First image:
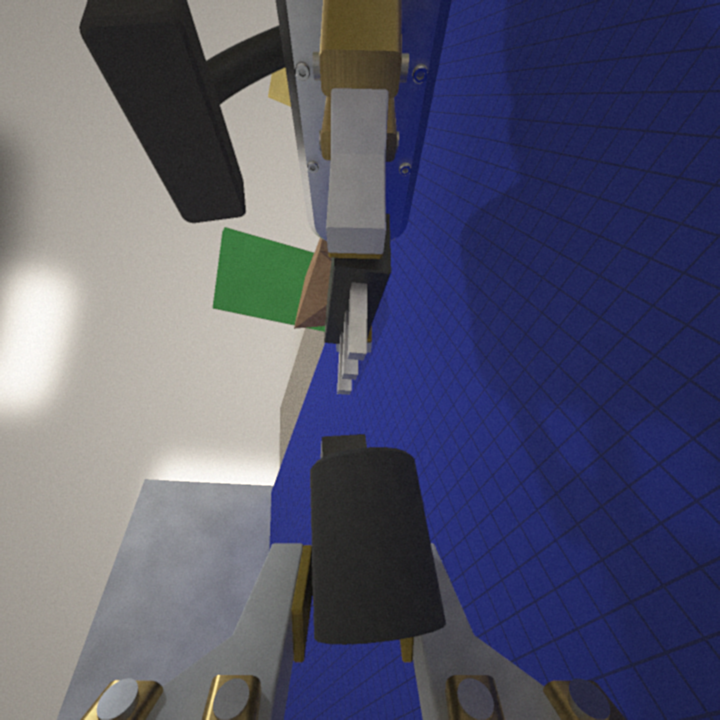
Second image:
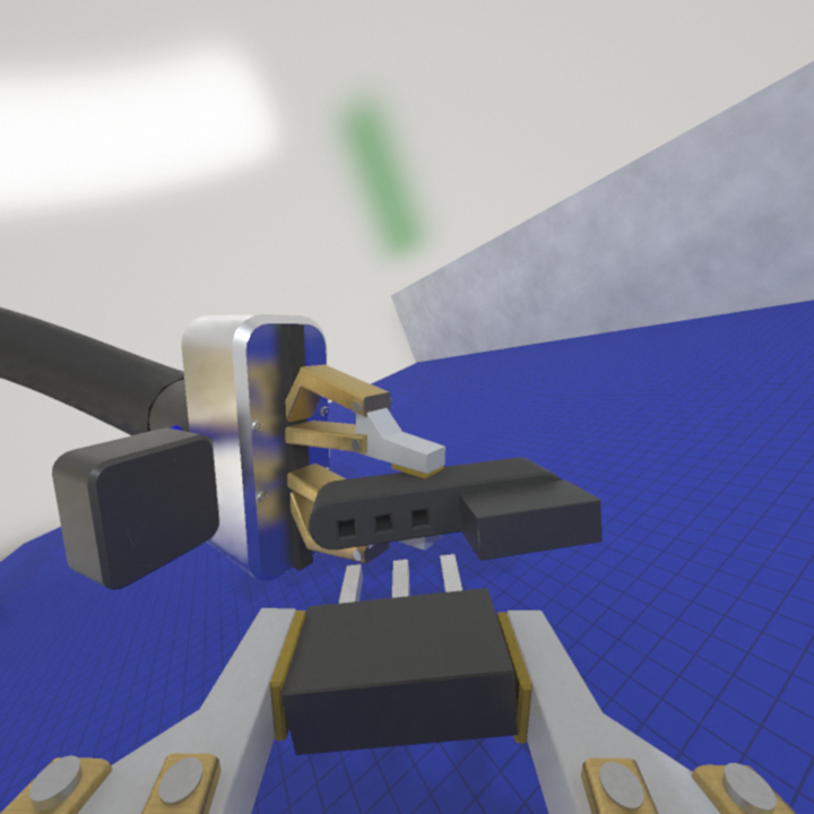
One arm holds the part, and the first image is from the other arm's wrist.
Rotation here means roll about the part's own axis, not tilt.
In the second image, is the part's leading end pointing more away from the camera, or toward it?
away
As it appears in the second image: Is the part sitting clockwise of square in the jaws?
no
